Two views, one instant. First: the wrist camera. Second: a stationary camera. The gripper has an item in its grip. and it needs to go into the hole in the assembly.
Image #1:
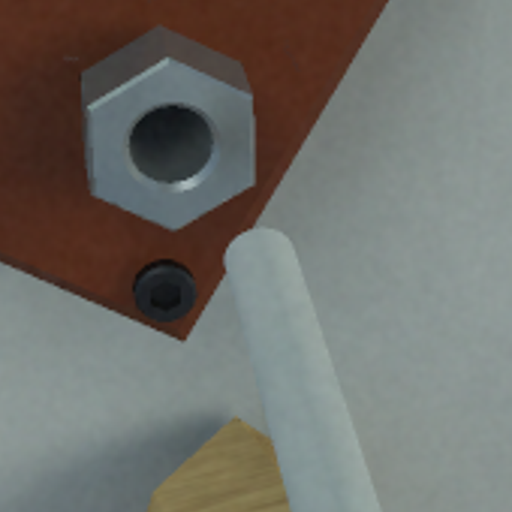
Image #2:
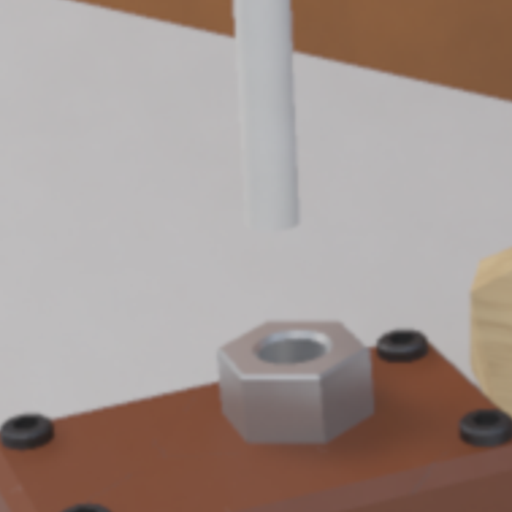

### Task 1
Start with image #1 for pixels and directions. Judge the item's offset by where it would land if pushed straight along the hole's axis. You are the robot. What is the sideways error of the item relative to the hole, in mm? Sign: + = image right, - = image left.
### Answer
+5 mm
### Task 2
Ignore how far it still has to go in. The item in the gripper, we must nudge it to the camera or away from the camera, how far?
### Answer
To the camera, 7 mm.
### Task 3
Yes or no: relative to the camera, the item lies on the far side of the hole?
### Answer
Yes
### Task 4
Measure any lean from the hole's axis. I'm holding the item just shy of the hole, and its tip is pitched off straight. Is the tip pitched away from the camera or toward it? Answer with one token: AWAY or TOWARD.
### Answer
TOWARD
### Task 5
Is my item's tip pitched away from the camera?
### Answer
No.
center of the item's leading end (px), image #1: (259, 258)
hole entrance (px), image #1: (171, 147)
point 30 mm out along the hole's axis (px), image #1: (212, 312)
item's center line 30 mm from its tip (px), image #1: (326, 481)
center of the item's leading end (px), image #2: (272, 223)
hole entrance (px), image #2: (292, 347)
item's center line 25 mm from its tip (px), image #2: (262, 7)
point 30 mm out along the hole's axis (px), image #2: (269, 94)
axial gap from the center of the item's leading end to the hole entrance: 12 mm
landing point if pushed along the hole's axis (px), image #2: (281, 318)
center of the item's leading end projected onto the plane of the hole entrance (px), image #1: (240, 197)
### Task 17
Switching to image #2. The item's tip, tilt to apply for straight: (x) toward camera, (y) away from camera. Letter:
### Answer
y
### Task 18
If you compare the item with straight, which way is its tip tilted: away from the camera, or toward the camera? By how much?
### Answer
Toward the camera, 4 degrees
